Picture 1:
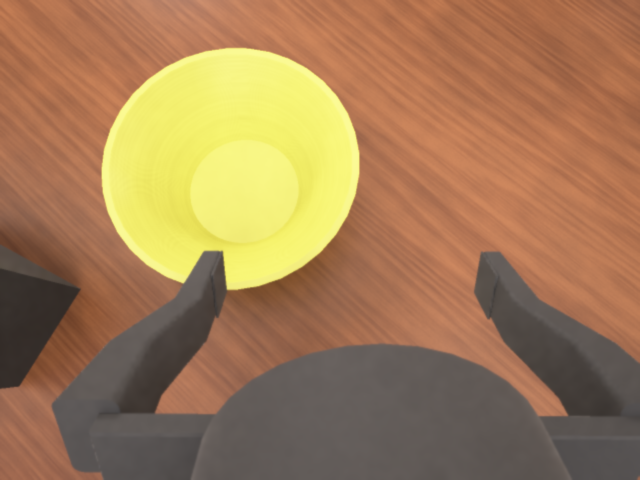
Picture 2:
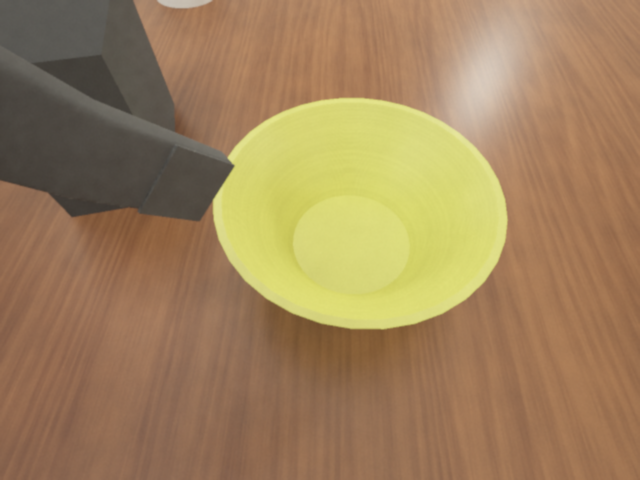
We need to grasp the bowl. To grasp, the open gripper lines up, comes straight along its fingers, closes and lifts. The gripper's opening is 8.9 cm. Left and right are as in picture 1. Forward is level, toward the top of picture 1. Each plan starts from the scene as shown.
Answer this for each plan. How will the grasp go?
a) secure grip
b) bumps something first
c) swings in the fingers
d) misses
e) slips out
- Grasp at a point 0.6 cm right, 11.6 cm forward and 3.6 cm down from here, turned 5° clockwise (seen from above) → d
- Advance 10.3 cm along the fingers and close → c
